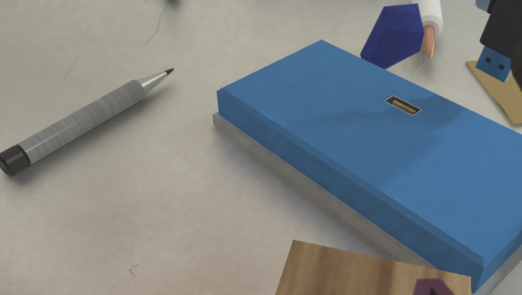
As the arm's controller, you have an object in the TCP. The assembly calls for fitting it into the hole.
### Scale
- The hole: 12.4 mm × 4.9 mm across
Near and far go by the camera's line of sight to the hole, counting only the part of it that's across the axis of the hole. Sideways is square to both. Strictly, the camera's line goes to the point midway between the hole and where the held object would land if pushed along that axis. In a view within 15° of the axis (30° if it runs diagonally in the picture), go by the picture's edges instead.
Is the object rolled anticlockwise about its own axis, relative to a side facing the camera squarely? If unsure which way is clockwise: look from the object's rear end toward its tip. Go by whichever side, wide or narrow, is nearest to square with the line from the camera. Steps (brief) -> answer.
Across its tip, its midline runs from x=477, y=65 to x=507, y=80
Square to the camera, that would run from x=476, y=67 to x=508, y=78
So it's rolled about 14° clockwise
Answer: No

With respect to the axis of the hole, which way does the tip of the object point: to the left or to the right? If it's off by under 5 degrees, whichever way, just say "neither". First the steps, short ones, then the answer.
Tip at x=492, y=72
20 mm back along its center line: x=513, y=28
If it were straight, that would be at x=506, y=23
The difference has a component of 7.1 px to the right
At about 3.15 px/mm, that's 7.1 / 3.15 = 2.3 mm
Its rear end leans asin(2.3 / 20) = 7° that way, so its tip points to the left
Answer: Left

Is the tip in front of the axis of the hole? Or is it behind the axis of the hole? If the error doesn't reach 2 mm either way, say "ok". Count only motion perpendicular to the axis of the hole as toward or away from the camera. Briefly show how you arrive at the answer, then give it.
Tip at x=492, y=72, hole at x=402, y=105
Gap along the axis ≈ 7.2 mm
Pushed straight in, it lands at x=487, y=89
Its miss has a component of 31.1 px away from the viewer
Scale that way ≈ 1.48 px/mm
Offset = 31.1 / 1.48 = 21.0 mm
Answer: Behind

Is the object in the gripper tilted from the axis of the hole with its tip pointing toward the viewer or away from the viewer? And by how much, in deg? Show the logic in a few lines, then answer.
If it were straight, the object would be seen about 60° from end-on
It's seen about 54° from end-on
Its rear end leans 60 - 54 = 6° toward the viewer, so its tip points away from the viewer
Answer: 6 degrees away

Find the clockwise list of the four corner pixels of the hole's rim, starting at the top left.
x=385, y=101, x=393, y=95, x=421, y=109, x=412, y=115

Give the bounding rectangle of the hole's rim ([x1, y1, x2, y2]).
[385, 95, 421, 115]

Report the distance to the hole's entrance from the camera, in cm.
20.0 cm

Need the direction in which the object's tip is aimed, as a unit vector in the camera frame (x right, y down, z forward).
[-0.03, 0.66, 0.75]

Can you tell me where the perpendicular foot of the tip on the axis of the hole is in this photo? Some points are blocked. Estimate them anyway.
x=405, y=89

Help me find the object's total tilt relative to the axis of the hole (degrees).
10
